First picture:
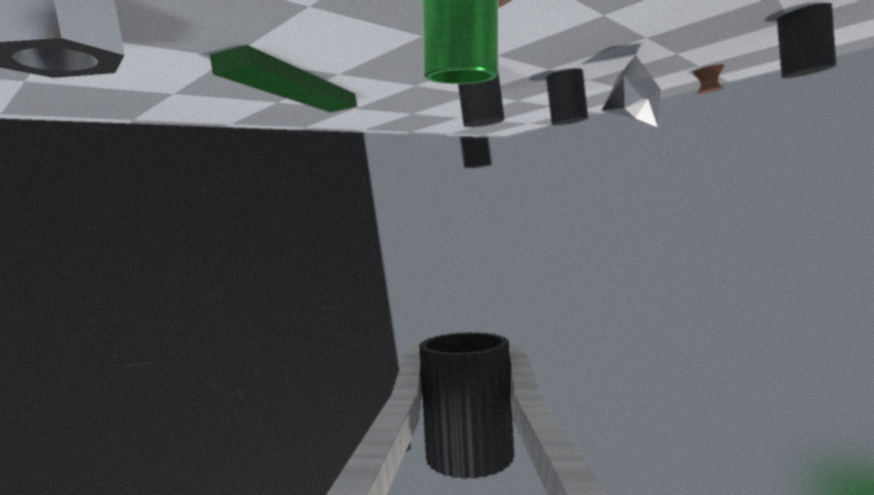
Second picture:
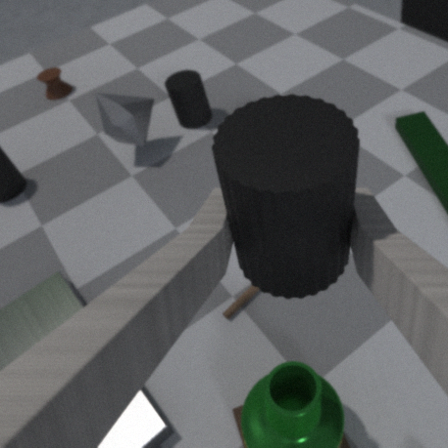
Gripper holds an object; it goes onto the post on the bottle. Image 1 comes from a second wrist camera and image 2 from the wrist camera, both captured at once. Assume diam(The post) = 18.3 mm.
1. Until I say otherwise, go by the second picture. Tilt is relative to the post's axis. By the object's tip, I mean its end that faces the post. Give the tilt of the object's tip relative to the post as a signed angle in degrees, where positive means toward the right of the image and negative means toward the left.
+2°
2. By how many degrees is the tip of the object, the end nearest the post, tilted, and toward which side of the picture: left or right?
2° to the right
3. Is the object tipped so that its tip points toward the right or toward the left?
Its tip points toward the right.
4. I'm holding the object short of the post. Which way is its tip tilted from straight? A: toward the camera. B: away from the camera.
B
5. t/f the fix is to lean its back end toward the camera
false
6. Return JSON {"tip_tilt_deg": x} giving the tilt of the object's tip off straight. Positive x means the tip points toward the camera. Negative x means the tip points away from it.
{"tip_tilt_deg": -4}
